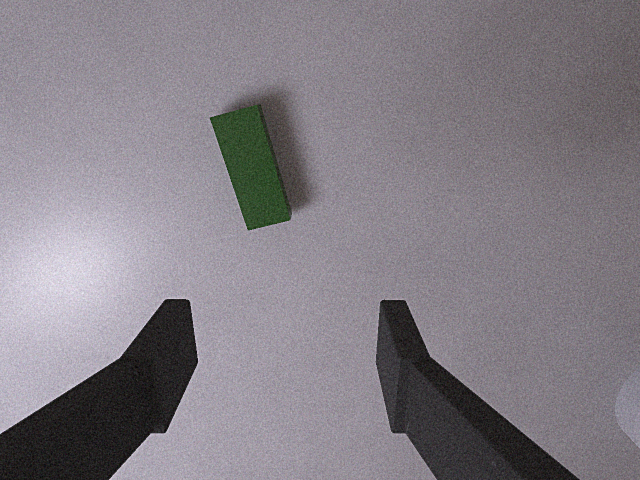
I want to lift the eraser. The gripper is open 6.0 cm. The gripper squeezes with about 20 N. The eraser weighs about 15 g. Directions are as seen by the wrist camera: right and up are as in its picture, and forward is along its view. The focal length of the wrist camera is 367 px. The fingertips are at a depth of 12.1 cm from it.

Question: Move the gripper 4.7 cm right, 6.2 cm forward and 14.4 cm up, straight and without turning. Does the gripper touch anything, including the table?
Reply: Yes
